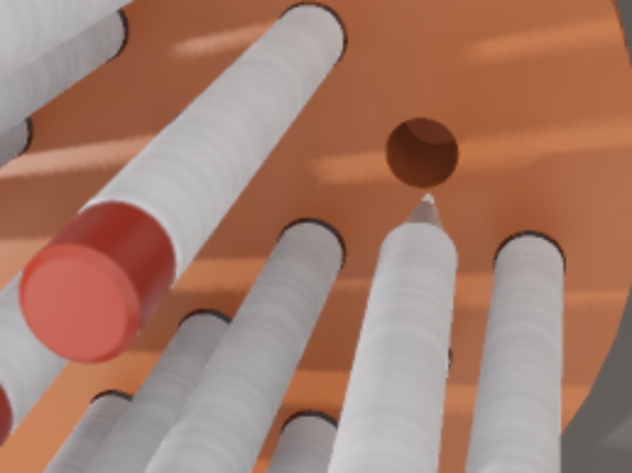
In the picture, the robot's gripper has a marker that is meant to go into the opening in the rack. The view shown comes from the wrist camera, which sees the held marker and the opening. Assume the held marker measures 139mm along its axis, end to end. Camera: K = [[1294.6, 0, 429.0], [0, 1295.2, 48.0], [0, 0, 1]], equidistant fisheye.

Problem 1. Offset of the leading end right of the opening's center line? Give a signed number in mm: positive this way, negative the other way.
3.4
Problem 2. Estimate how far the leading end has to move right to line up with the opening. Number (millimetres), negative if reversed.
-3.4
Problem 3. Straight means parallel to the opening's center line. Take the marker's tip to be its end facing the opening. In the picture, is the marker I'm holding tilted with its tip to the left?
Yes
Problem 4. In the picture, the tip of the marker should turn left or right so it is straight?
right
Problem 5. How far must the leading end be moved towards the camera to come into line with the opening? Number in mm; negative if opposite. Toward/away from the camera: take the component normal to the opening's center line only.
7.2
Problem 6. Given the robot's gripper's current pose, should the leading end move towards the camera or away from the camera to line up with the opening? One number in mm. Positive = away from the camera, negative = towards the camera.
-7.2
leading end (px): [428, 196]
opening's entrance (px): [421, 153]
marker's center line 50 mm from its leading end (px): [408, 319]
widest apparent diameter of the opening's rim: 74 px
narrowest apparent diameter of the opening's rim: 69 px
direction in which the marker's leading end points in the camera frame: [0.05, -0.23, 0.97]
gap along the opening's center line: 0.2 mm
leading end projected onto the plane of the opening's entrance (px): [428, 196]
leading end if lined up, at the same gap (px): [421, 153]
